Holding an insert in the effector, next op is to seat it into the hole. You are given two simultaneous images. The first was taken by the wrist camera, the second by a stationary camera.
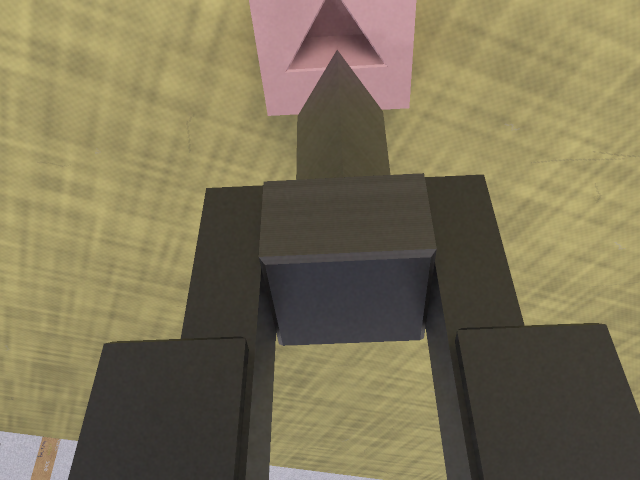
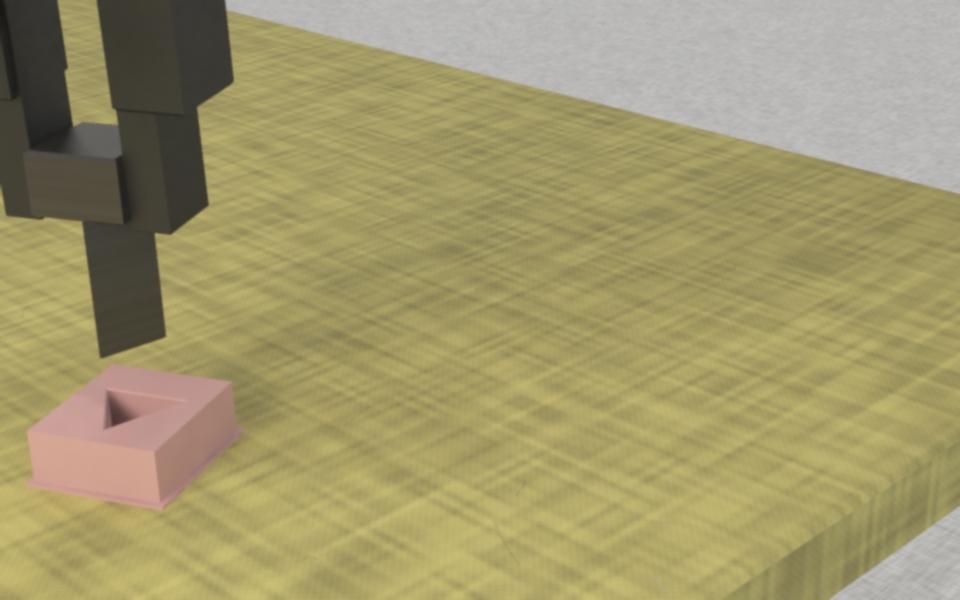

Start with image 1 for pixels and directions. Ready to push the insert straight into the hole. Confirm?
Yes. It's lined up and straight, so slide it straight in.
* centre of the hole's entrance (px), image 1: x=334, y=43
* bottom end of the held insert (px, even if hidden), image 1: x=339, y=92
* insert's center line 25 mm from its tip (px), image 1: x=342, y=160
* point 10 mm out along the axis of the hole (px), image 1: x=335, y=65
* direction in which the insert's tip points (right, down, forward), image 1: [-0.01, -0.78, 0.63]
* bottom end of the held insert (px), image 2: x=123, y=342
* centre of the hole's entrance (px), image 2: x=132, y=405
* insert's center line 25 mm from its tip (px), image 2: x=113, y=266
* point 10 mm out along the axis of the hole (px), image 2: x=128, y=376
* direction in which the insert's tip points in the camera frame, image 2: [0.03, 0.92, 0.40]
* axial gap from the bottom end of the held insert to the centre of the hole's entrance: 21.3 mm
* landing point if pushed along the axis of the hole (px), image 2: x=130, y=405
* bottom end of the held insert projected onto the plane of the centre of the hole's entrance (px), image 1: x=336, y=43
